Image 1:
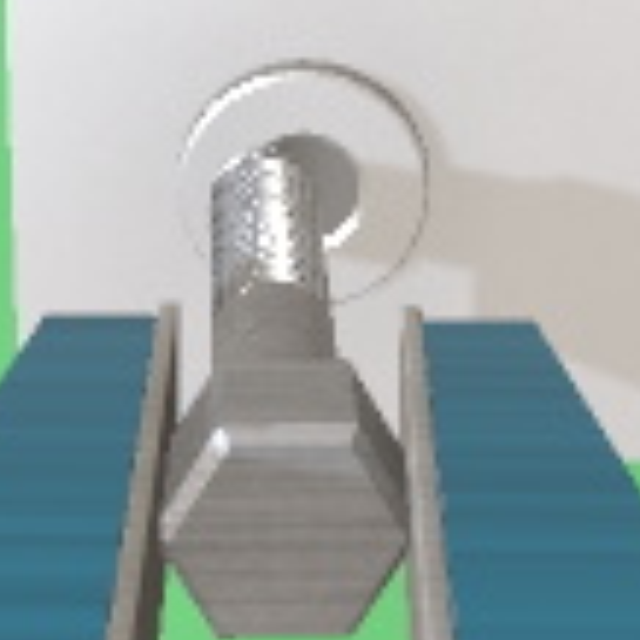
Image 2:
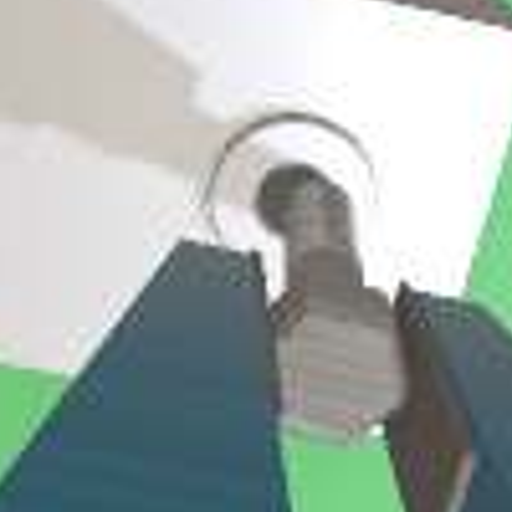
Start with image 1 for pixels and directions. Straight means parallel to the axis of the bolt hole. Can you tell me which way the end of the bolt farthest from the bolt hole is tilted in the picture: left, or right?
Right

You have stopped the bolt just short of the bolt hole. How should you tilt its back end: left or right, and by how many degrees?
Left, 3°

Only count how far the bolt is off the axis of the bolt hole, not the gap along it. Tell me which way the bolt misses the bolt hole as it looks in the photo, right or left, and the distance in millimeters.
Left, 3.0 millimeters

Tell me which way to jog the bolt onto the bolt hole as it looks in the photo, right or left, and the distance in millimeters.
Right, 3.0 millimeters
